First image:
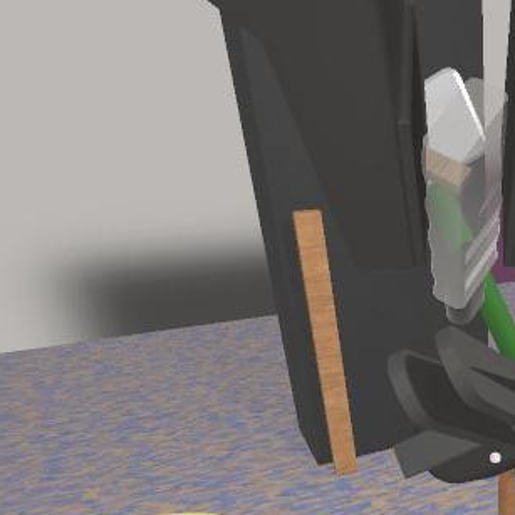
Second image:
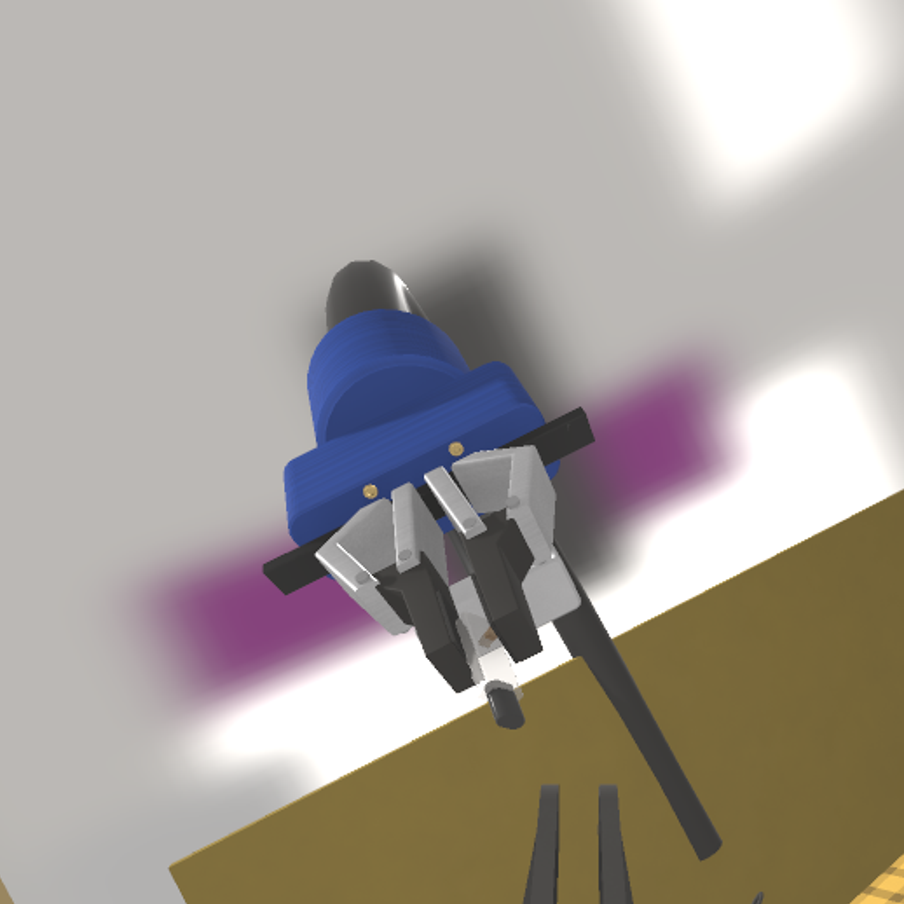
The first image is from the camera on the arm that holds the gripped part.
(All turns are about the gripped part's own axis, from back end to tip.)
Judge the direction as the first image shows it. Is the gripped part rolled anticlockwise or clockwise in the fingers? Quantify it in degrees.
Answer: 31° clockwise

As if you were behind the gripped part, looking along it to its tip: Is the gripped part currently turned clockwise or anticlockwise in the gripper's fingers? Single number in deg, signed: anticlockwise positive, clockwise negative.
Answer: -31
